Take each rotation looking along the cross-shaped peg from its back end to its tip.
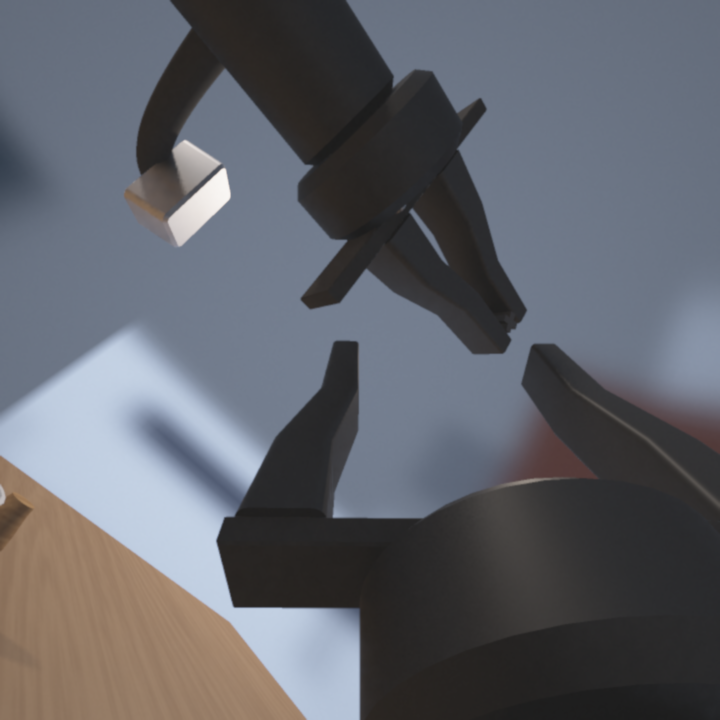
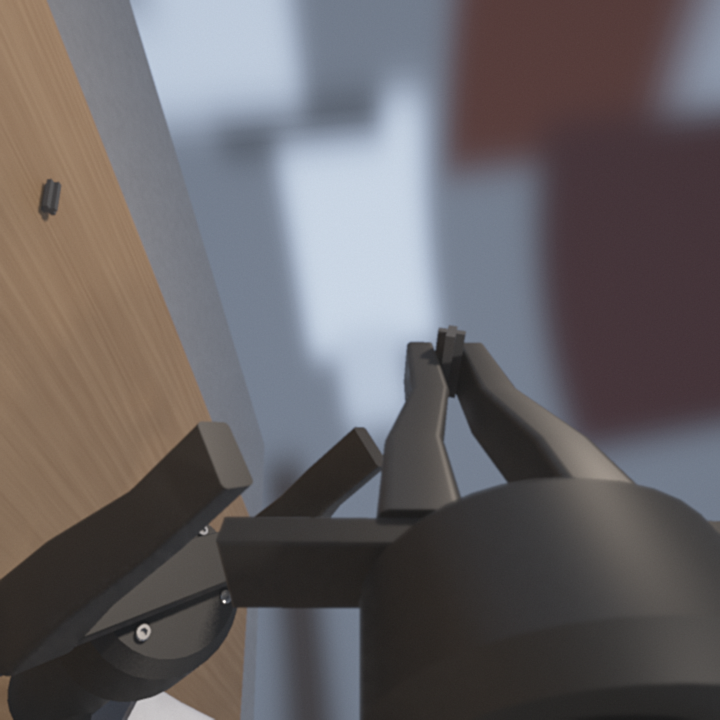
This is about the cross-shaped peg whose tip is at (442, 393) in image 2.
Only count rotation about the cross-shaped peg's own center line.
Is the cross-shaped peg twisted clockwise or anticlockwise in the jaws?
Clockwise
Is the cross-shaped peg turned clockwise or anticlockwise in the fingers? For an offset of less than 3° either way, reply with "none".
Clockwise
